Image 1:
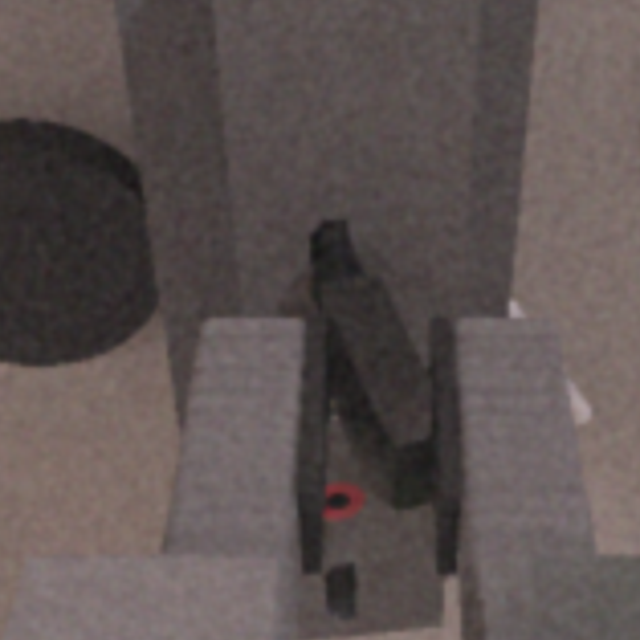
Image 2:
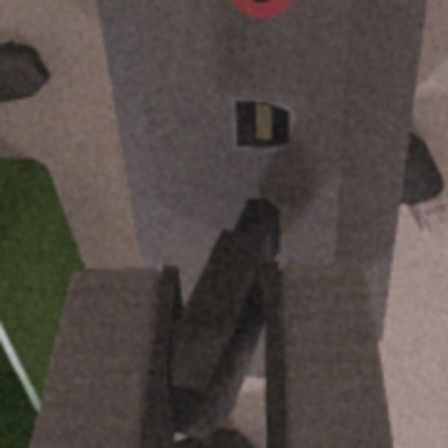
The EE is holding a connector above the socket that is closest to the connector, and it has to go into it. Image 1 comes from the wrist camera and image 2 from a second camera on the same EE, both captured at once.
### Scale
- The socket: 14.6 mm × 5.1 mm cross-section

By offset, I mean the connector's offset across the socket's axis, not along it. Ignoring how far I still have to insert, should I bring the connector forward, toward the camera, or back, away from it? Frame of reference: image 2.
I should bring it back.
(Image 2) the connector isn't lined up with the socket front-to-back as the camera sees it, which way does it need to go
back, away from the camera
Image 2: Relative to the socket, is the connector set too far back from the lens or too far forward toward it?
Too far forward toward the lens, 1.8 mm.
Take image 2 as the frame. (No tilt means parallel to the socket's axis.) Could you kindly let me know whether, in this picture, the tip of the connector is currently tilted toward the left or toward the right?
The tip is tilted toward the right.
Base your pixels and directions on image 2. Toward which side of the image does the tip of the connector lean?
Right
